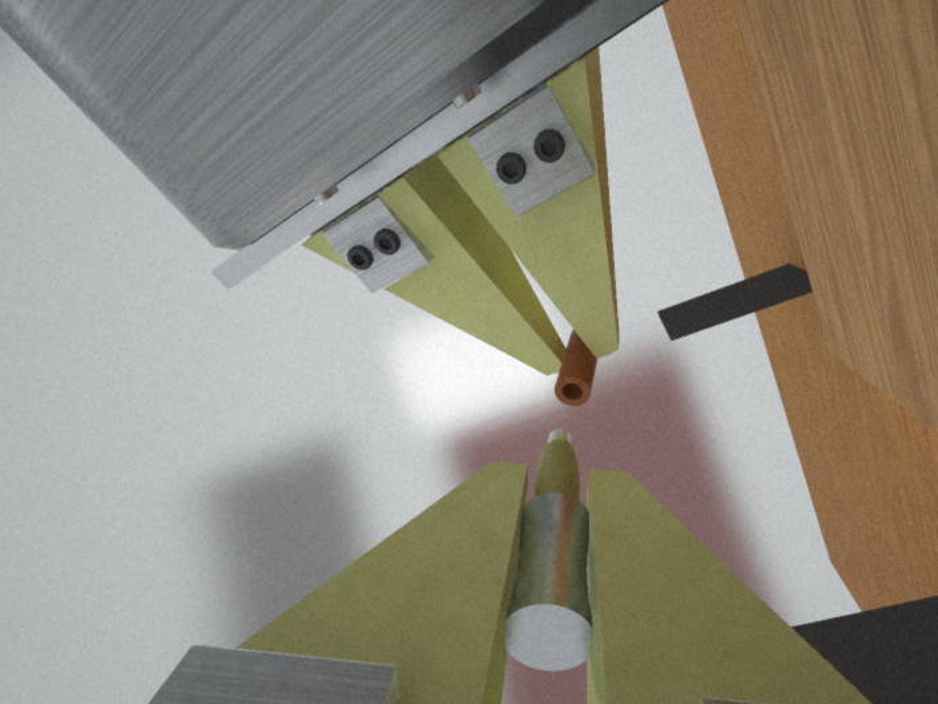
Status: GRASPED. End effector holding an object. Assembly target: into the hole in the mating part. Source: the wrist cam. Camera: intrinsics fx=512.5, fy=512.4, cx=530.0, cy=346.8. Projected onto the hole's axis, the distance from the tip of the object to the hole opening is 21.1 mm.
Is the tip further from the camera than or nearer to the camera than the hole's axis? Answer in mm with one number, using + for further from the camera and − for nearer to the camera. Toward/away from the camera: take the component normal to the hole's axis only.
-4.9
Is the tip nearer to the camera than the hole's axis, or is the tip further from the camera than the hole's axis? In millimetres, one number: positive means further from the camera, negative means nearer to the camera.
-4.9
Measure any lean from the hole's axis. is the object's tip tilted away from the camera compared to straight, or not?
yes
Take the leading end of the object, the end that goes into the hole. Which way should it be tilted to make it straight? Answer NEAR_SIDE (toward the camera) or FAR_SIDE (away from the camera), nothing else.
NEAR_SIDE
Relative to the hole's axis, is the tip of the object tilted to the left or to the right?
Left
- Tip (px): (560, 437)
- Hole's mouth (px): (572, 391)
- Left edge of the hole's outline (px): (562, 389)
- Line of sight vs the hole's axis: 39°
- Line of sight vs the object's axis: 33°
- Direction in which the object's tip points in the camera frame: [0.09, -0.38, 0.92]
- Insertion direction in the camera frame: [0.22, -0.54, 0.82]
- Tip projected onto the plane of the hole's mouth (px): (575, 375)
